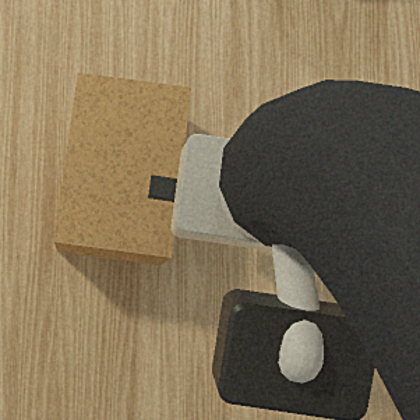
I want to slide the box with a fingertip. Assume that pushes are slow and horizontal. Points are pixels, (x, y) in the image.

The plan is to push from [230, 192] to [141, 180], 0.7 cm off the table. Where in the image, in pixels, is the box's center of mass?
[121, 173]

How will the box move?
It slides along with almost no turn.
